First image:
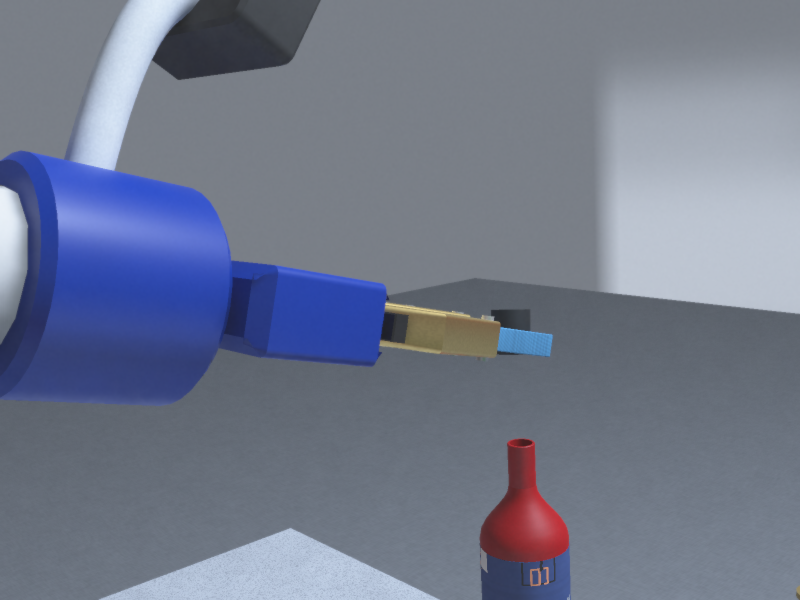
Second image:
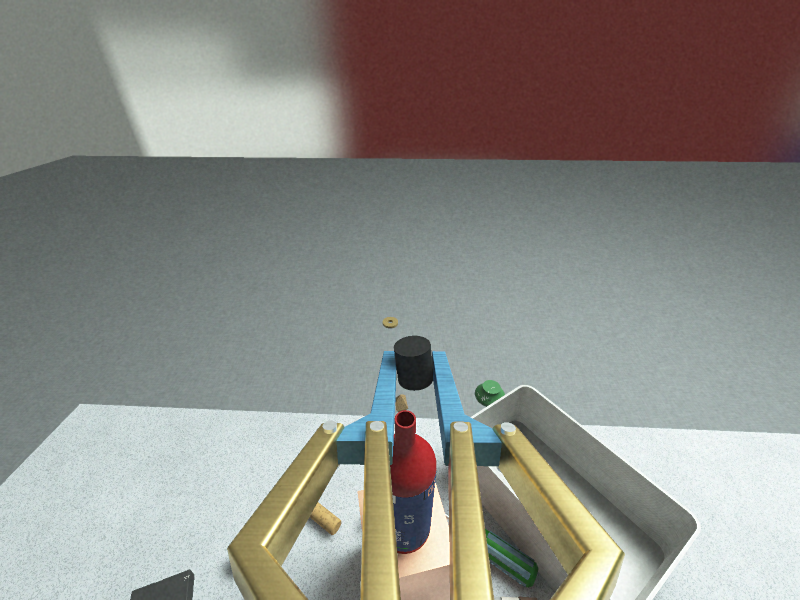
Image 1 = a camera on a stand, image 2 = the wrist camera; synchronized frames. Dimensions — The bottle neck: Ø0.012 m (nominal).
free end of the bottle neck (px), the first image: (520, 442)
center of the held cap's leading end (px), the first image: (511, 353)
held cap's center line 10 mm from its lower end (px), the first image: (510, 330)
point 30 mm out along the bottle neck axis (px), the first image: (518, 376)
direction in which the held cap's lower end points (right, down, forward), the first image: [0.01, 1.00, -0.01]
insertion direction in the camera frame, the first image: [0.05, 0.98, 0.17]
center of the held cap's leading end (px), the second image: (415, 379)
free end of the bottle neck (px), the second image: (405, 418)
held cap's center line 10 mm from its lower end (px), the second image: (413, 361)
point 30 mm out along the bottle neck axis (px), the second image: (405, 381)
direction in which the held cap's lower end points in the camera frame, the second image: [0.11, 0.89, 0.44]
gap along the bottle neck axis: 42 mm
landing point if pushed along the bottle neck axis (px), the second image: (414, 434)
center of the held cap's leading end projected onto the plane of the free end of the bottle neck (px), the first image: (514, 450)
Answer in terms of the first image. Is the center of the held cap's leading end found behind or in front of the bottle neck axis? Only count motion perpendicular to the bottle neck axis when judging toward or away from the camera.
in front
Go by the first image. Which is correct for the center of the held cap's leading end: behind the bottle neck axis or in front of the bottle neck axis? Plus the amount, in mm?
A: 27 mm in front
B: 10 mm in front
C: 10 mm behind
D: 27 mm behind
B
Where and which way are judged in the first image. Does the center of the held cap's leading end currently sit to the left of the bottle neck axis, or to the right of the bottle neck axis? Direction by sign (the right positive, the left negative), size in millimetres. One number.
-3
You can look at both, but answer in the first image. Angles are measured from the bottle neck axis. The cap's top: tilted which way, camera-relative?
Away from the camera.
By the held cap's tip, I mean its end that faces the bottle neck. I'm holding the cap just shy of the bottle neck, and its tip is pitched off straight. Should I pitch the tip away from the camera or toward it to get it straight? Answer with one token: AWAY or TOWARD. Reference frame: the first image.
AWAY
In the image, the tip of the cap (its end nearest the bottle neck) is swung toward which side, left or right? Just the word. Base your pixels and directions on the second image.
right
